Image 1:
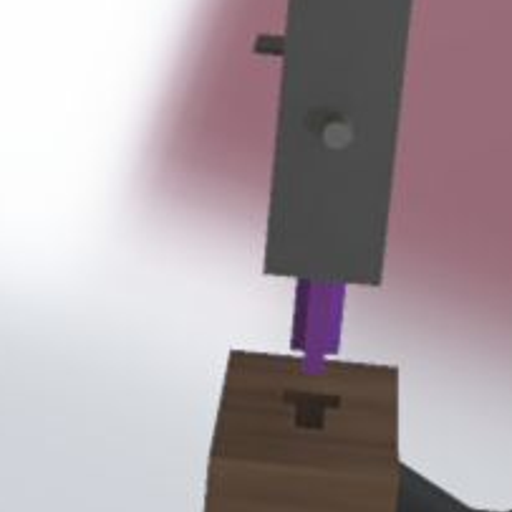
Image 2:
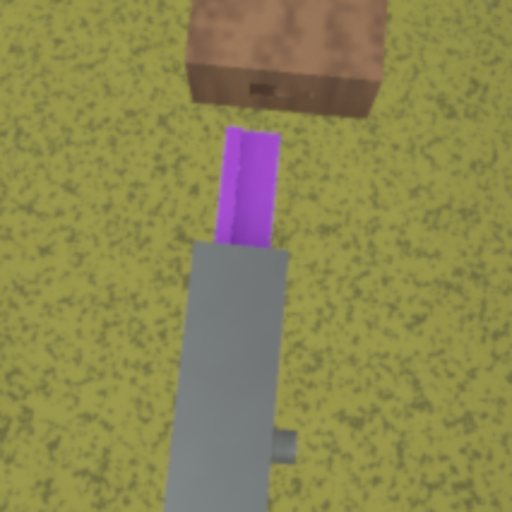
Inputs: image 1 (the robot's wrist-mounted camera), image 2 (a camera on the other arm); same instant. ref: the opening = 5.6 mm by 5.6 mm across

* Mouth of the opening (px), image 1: (309, 409)
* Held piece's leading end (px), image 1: (313, 358)
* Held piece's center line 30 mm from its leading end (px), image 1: (342, 68)
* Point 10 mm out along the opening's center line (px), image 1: (318, 314)
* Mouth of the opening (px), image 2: (281, 92)
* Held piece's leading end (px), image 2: (253, 133)
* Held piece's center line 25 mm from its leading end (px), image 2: (224, 428)
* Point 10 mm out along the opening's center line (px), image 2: (271, 202)
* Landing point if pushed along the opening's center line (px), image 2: (258, 90)
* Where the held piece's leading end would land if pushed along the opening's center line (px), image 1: (309, 395)

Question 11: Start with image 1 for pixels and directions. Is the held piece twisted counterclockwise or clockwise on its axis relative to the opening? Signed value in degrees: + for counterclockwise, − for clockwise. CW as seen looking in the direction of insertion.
0

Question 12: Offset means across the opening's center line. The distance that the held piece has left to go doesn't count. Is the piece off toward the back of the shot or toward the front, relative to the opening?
Toward the back

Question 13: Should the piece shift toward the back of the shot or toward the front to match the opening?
Toward the front

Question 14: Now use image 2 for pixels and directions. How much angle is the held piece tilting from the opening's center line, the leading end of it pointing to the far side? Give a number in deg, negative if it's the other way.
0
